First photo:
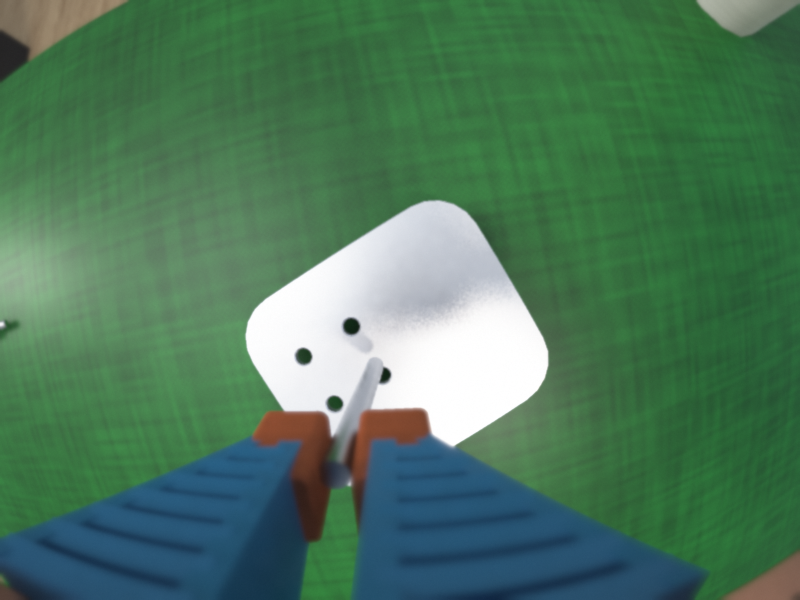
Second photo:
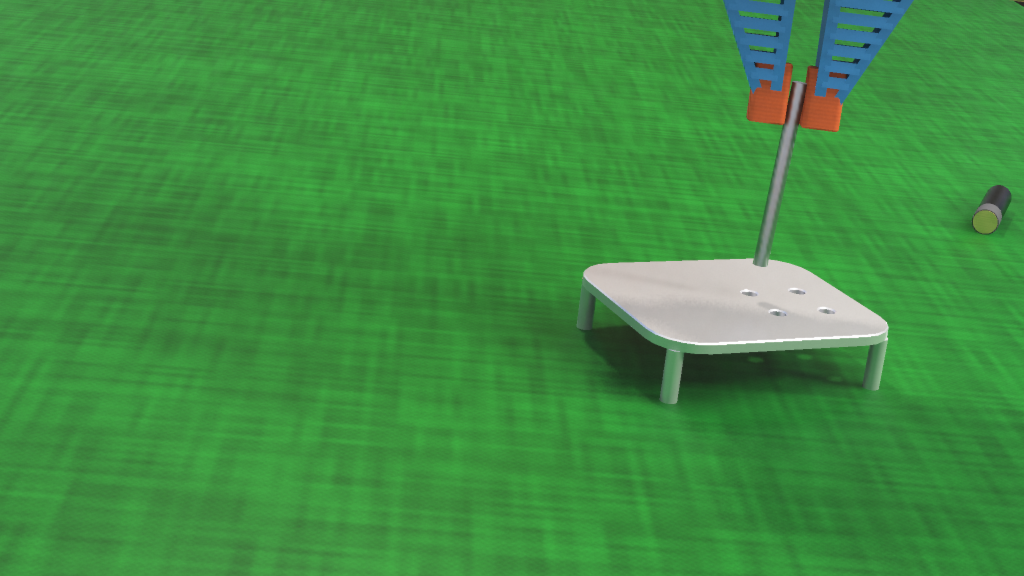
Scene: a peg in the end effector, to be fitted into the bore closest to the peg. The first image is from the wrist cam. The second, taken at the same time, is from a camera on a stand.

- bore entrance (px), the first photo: x=382, y=375
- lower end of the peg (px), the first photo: x=375, y=365
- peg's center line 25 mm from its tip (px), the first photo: x=362, y=397
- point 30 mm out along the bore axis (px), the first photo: x=379, y=406
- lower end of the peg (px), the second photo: x=760, y=264
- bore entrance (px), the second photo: x=749, y=293
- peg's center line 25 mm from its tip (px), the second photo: x=777, y=184
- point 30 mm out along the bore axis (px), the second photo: x=764, y=198
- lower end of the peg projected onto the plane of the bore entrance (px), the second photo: x=754, y=299
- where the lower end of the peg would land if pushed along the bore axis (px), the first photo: x=376, y=357

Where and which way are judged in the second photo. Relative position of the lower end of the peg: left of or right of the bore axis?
right

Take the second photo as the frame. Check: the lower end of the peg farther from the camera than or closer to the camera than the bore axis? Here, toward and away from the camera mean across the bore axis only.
closer

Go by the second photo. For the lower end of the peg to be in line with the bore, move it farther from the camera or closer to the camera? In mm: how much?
5 mm farther

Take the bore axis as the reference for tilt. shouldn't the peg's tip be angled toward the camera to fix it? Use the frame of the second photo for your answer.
no

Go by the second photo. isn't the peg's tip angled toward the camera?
yes

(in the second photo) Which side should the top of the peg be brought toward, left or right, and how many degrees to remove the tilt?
Left, 3.2°

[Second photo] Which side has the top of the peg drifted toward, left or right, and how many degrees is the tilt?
Right, 3.2°

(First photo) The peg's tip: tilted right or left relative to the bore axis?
right

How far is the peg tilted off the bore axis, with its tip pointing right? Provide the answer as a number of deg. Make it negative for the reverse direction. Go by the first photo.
3.2

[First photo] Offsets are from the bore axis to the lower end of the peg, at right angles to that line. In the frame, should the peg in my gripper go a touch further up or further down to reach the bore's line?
down
